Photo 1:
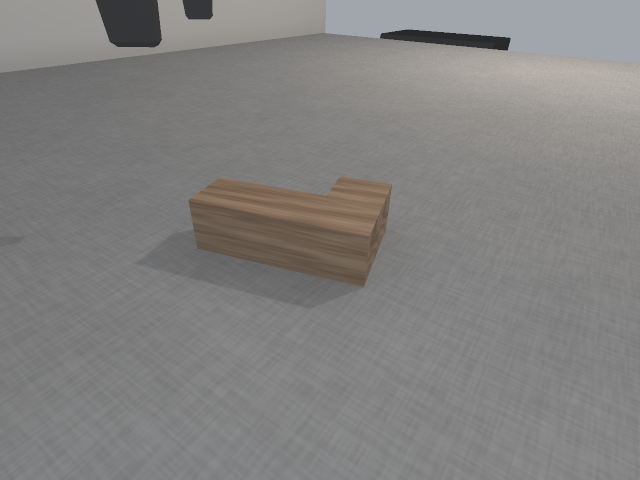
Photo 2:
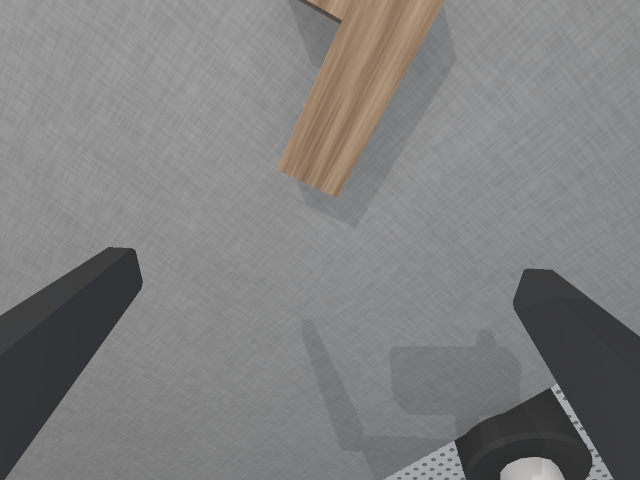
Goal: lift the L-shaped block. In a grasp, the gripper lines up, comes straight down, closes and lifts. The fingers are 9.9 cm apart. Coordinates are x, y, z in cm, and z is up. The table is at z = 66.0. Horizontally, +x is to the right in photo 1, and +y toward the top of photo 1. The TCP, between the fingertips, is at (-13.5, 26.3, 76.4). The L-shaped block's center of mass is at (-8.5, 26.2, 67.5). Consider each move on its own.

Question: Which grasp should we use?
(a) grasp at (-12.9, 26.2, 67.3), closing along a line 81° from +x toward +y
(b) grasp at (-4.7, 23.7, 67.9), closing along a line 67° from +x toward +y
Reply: (a)

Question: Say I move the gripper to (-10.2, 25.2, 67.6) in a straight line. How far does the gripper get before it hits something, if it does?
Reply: All the way

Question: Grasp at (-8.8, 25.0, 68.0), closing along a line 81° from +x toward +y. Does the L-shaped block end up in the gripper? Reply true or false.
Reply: true

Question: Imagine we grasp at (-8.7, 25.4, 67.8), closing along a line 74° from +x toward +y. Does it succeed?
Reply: Yes.

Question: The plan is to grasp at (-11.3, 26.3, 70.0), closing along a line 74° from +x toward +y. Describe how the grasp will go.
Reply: The fingers miss it, and close on air.

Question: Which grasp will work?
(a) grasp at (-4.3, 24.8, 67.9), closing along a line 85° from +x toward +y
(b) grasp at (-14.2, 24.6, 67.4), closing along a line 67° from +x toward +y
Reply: (b)

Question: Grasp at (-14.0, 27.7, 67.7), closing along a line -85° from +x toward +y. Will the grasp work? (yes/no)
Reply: no

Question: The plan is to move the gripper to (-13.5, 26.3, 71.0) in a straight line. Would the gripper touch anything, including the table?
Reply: No

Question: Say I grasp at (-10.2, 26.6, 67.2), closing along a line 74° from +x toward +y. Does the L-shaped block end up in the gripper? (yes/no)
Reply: yes

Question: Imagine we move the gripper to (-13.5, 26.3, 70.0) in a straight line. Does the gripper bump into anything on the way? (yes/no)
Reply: no

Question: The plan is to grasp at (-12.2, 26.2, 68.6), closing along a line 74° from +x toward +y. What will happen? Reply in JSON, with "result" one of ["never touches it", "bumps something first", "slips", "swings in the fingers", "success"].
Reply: {"result": "success"}
